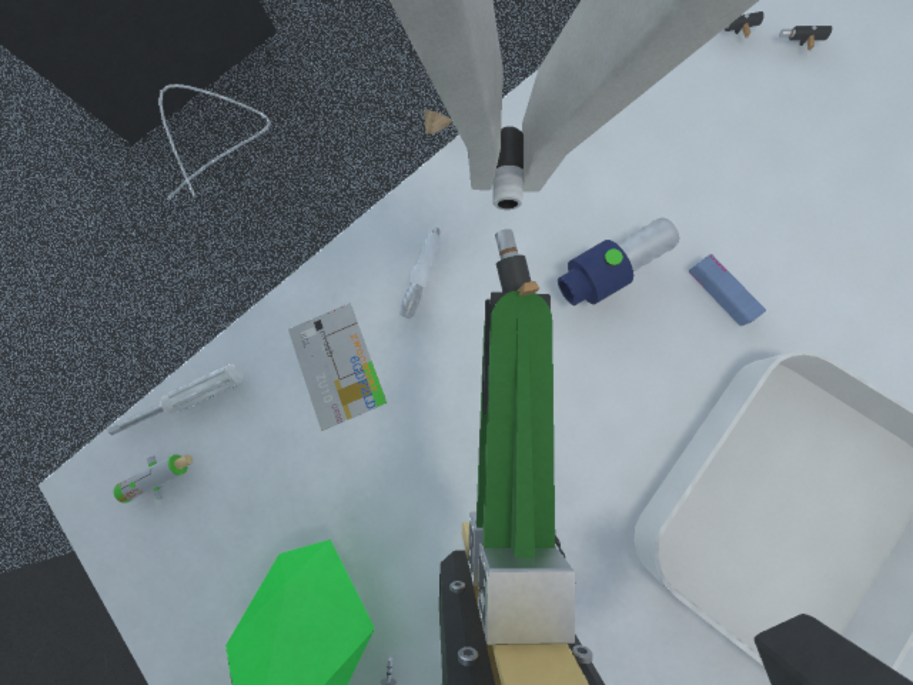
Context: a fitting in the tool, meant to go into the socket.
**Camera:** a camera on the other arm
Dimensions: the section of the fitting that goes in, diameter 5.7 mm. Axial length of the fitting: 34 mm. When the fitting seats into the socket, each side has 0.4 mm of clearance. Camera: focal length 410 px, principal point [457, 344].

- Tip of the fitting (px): [503, 232]
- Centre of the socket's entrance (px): [507, 204]
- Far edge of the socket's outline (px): [507, 208]
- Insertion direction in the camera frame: [0.03, -0.99, 0.11]
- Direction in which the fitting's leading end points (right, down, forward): [-0.22, -0.97, 0.09]
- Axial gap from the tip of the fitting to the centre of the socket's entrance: 8.9 mm
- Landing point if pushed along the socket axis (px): [504, 205]
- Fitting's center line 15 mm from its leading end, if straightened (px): [503, 279]
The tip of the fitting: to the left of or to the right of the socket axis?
Left
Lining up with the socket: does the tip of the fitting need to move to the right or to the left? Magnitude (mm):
Right, 1.2 mm
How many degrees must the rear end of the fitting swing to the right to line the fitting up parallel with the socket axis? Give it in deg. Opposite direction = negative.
-14
